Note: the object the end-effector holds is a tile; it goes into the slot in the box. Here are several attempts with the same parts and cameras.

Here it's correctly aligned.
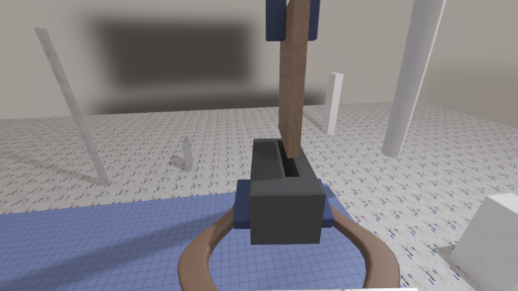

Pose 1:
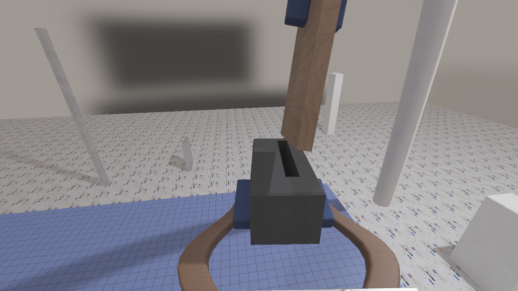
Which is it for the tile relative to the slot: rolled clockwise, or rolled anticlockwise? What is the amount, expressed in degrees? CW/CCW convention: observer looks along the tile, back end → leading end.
0°
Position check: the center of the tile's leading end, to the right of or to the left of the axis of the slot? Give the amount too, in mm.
Right, 3.1 mm
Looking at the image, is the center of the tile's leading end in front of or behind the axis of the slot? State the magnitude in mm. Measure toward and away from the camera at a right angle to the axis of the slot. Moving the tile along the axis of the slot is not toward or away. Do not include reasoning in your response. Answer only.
In front, 21.1 mm
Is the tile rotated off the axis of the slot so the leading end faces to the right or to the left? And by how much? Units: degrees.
Left, 7°
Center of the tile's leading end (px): [292, 140]
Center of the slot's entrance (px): [286, 155]
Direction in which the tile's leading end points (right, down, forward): [-0.14, 0.97, 0.22]

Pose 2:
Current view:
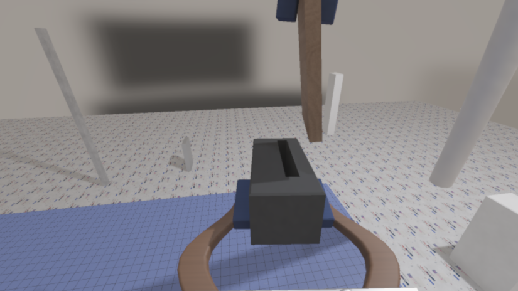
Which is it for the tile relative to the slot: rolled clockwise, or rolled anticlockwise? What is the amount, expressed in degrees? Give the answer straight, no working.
Clockwise, 7°
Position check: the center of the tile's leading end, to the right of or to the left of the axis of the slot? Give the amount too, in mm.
Right, 14.1 mm
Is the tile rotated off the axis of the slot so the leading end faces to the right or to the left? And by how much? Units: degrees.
Right, 6°
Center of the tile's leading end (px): [310, 126]
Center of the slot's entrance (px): [286, 155]
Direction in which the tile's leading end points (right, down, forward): [0.12, 0.91, 0.40]

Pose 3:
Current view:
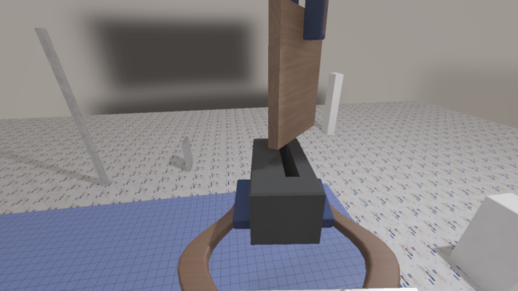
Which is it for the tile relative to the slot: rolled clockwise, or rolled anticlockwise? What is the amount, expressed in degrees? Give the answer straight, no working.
Clockwise, 33°
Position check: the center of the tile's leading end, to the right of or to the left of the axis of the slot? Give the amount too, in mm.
Right, 4.9 mm
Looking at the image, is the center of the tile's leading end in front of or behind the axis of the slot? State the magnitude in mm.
Behind, 8.6 mm
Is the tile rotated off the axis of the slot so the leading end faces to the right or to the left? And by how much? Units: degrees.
0°
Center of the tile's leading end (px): [294, 135]
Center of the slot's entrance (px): [286, 155]
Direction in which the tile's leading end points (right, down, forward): [0.01, 0.91, 0.42]

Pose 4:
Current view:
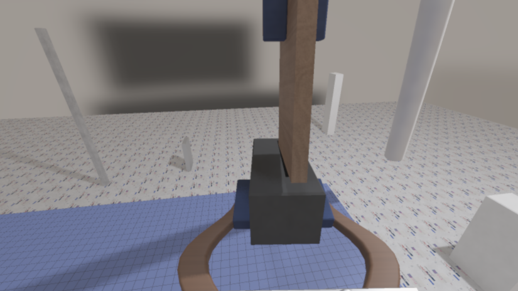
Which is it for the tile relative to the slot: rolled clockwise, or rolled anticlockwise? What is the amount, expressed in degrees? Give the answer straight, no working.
0°
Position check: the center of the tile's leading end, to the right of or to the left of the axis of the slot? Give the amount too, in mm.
Right, 1.8 mm
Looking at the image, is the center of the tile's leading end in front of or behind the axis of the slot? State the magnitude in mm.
In front, 26.3 mm
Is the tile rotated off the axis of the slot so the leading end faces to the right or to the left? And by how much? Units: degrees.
Right, 1°
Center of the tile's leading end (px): [289, 159]
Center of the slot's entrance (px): [286, 155]
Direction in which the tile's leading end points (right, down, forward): [0.01, 0.94, 0.33]

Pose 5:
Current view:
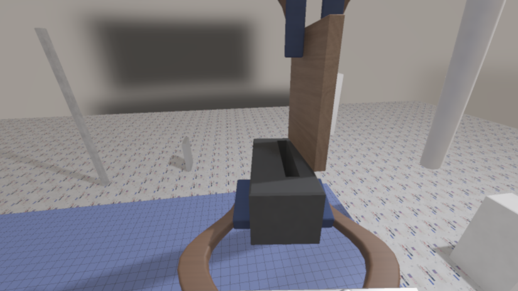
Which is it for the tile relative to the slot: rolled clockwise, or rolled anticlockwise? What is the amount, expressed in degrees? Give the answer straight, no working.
Anticlockwise, 7°
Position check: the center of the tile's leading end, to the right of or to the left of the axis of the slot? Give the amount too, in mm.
Right, 10.9 mm
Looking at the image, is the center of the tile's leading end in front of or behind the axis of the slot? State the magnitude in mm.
Behind, 2.0 mm
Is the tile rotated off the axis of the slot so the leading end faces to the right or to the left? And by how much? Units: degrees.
0°
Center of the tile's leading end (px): [303, 151]
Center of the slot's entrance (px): [286, 155]
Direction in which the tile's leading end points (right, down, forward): [0.01, 0.91, 0.40]

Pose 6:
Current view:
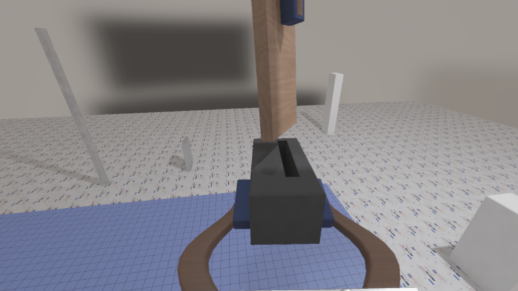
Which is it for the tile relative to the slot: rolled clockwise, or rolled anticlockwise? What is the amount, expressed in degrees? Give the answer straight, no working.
Clockwise, 21°
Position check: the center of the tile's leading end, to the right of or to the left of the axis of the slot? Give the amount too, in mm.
Left, 3.0 mm
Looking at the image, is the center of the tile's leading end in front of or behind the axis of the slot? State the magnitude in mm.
In front, 1.8 mm
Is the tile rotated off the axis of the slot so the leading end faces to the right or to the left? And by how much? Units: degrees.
Right, 4°
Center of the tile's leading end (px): [282, 130]
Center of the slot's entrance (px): [286, 155]
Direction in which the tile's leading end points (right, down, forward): [0.07, 0.95, 0.31]
